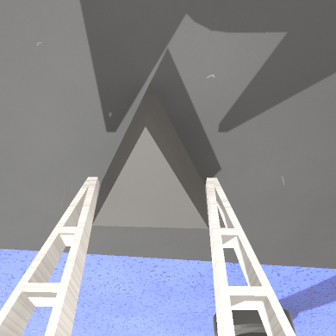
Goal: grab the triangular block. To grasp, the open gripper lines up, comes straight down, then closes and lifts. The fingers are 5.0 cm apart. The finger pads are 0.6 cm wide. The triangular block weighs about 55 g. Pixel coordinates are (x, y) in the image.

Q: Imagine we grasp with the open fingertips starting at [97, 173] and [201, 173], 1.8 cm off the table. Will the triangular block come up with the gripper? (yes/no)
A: yes
